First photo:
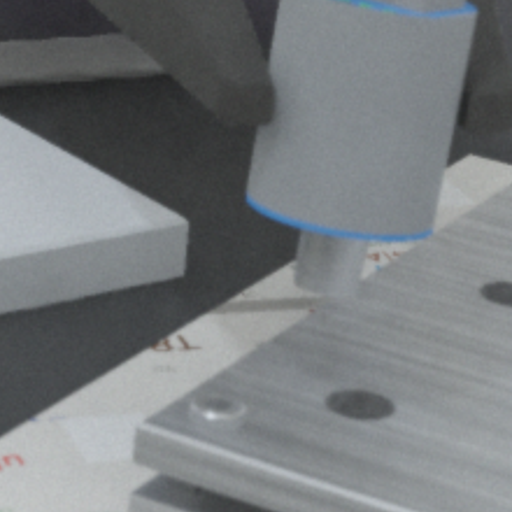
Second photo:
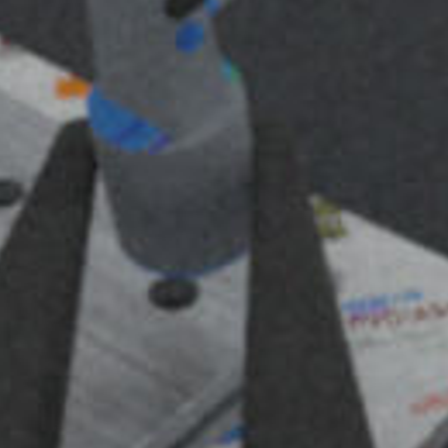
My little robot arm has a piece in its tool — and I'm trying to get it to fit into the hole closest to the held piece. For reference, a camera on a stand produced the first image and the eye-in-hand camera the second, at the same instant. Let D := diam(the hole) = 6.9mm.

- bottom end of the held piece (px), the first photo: (325, 286)
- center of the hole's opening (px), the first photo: (360, 404)
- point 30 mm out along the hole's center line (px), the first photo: (398, 102)
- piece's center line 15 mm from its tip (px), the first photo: (354, 132)
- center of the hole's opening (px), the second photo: (173, 293)
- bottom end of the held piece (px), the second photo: (196, 262)
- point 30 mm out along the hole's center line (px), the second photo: (162, 111)
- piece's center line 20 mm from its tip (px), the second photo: (174, 147)
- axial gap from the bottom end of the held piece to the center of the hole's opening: 1.0 cm
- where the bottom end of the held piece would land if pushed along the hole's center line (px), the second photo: (199, 318)
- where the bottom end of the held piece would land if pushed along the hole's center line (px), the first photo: (314, 382)

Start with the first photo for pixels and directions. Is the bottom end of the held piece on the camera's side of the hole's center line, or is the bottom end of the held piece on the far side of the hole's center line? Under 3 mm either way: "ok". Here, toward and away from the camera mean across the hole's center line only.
far side

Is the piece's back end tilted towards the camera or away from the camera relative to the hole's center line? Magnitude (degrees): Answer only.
6.6° away

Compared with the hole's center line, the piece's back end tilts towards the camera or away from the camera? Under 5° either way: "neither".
away

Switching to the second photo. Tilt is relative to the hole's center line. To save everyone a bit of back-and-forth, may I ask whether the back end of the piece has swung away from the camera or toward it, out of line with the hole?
Toward
